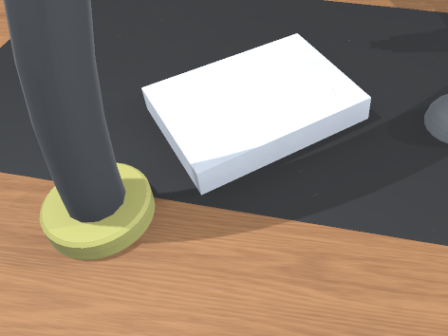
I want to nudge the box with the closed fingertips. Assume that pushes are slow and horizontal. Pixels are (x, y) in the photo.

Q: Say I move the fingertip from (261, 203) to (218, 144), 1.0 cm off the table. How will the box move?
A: It slides, and turns clockwise by about 20° (seen from above).
